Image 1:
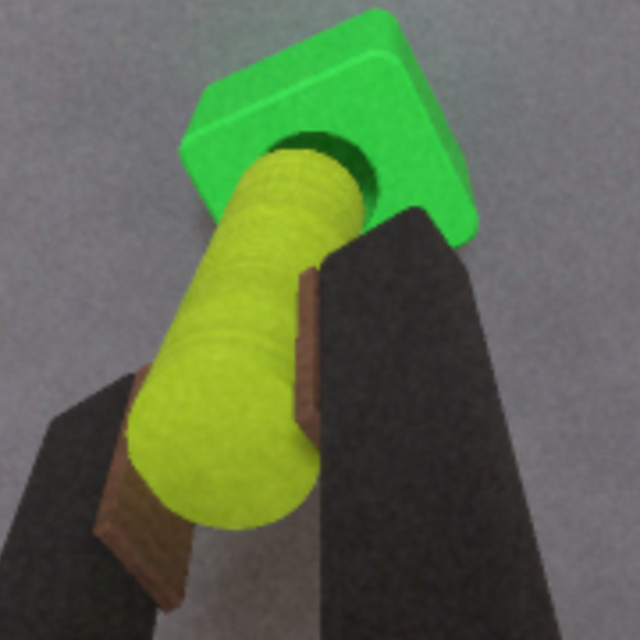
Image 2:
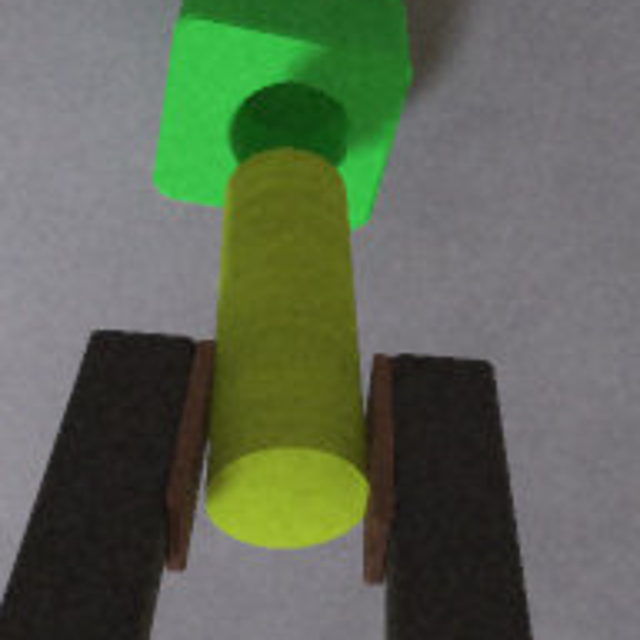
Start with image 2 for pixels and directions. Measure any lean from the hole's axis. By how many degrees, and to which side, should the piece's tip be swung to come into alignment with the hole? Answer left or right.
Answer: 3 degrees, right
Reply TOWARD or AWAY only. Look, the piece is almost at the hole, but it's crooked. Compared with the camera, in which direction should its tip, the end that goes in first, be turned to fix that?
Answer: AWAY
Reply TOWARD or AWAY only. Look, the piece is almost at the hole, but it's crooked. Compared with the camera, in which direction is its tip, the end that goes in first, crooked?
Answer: TOWARD
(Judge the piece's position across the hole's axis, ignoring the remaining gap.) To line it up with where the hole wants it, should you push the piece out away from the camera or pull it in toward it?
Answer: Pull in
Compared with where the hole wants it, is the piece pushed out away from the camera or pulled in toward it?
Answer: Pushed out
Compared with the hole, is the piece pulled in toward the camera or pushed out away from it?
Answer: Pushed out
